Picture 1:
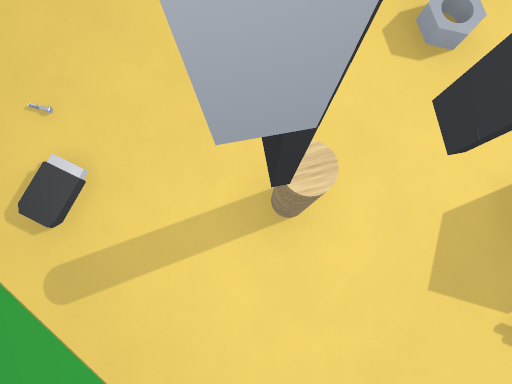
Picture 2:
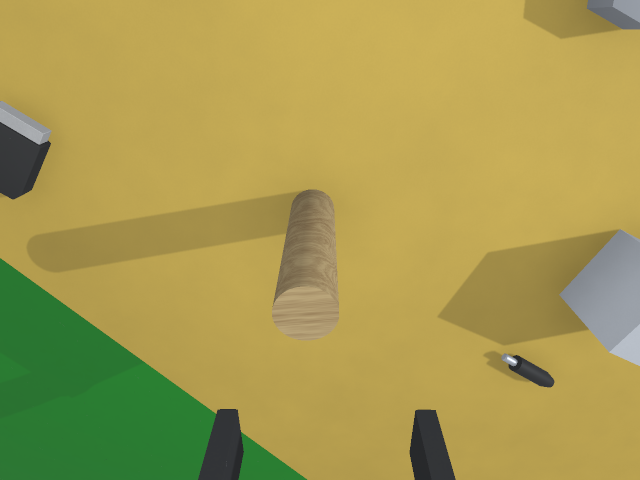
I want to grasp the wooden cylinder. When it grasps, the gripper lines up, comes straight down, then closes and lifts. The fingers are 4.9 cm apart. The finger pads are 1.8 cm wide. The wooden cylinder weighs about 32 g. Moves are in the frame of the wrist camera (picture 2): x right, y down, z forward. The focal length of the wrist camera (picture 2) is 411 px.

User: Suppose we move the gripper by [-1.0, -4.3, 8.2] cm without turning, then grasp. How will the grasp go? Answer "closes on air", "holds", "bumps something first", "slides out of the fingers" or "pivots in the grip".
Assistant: holds

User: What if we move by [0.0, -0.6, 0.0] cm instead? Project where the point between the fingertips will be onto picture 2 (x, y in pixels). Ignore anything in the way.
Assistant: [326, 407]

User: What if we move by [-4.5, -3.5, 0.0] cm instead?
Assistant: [169, 306]

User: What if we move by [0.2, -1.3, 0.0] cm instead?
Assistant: [332, 381]

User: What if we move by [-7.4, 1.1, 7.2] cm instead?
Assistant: [164, 380]

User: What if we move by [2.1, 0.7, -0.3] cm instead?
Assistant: [400, 456]
